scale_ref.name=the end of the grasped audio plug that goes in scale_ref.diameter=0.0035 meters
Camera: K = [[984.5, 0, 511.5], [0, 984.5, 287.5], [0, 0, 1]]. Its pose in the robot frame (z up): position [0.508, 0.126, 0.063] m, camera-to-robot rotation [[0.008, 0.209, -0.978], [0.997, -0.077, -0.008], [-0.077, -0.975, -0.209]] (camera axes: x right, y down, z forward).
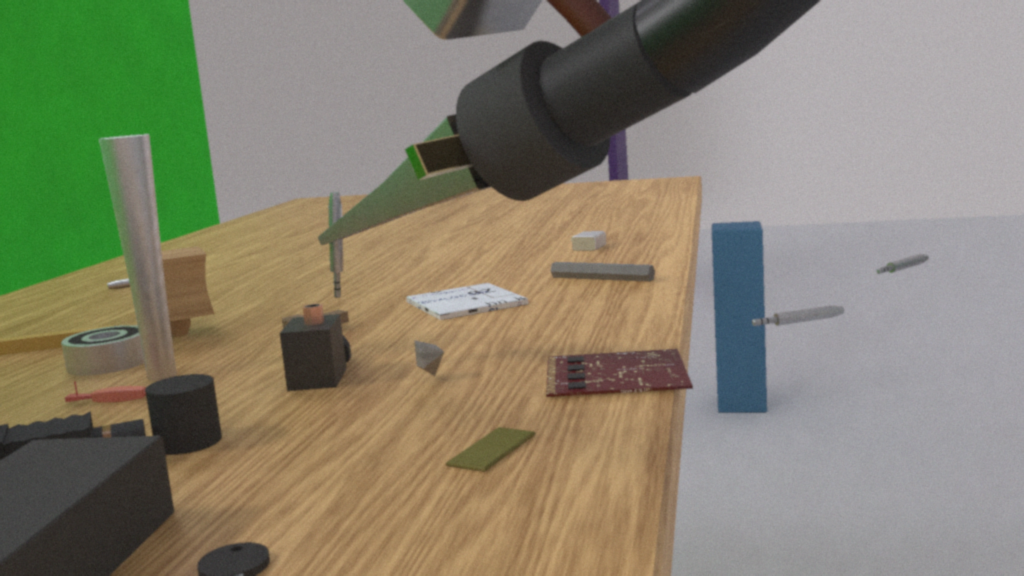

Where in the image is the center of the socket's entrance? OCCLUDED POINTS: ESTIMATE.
(312, 305)
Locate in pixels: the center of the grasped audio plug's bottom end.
(337, 297)
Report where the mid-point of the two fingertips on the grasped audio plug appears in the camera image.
(327, 239)
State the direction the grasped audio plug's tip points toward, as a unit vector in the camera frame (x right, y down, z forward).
[-0.02, 0.97, 0.25]
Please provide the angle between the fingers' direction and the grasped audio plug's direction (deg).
62.1°
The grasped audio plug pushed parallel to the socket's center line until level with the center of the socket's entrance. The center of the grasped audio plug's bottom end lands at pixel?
(337, 300)
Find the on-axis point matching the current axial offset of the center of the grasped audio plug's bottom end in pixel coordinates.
(312, 302)
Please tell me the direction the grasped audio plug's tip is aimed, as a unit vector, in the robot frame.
[-0.04, -0.10, -0.99]
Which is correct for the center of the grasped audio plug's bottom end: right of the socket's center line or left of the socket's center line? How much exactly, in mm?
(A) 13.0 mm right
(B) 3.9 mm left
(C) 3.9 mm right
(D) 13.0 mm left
A
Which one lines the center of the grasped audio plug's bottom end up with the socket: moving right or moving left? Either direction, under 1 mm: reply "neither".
left
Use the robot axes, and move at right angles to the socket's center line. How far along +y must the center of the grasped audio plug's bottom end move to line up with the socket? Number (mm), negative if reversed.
-11.5
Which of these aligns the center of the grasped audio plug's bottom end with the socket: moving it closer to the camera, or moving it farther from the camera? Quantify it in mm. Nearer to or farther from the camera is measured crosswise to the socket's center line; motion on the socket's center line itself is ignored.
Unclear from this view: probably between 14.0 mm closer and 3.0 mm closer. A closer look or another angle would help.
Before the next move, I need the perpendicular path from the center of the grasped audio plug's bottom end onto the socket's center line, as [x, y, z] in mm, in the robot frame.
[8.7, -11.5, 0.0]
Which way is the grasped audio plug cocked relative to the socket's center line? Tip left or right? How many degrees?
left, 4.9°
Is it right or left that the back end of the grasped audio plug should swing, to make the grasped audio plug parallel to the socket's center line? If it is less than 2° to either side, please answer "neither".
left
